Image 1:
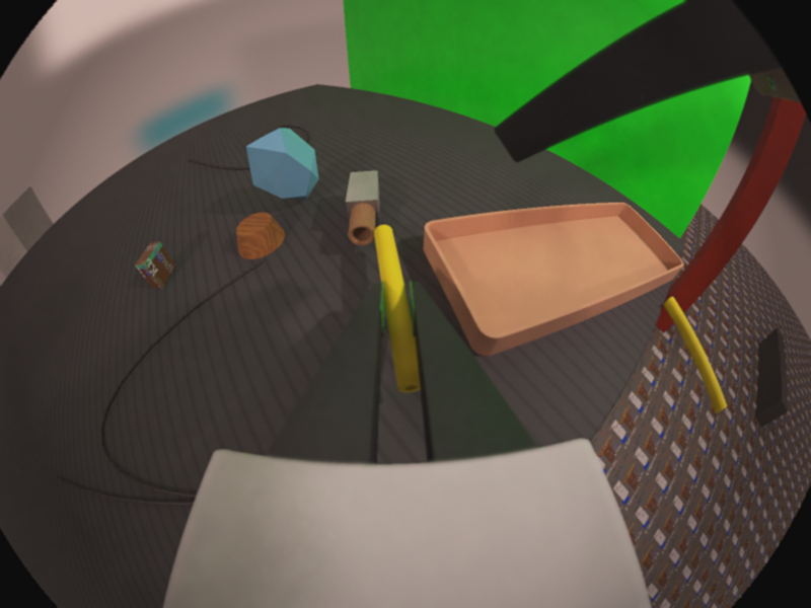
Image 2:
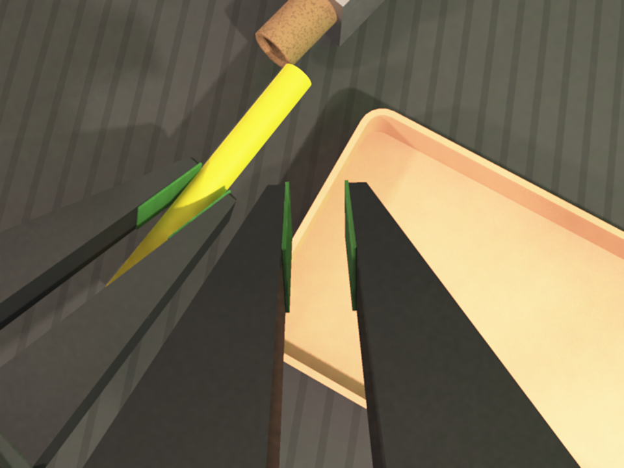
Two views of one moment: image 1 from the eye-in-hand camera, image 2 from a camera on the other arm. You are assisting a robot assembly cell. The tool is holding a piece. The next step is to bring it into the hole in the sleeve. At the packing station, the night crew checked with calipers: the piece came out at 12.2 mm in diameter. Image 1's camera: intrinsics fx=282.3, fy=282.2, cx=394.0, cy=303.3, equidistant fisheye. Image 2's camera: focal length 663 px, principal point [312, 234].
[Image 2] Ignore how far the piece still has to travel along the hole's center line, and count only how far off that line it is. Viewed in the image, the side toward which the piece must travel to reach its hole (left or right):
Left
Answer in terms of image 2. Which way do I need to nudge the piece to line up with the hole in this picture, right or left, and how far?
Left, 13.2 mm
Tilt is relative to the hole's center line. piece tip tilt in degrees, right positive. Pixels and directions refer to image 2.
-5.1
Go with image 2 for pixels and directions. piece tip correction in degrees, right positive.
5.1
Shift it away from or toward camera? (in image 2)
Away
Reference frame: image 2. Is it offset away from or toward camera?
Toward
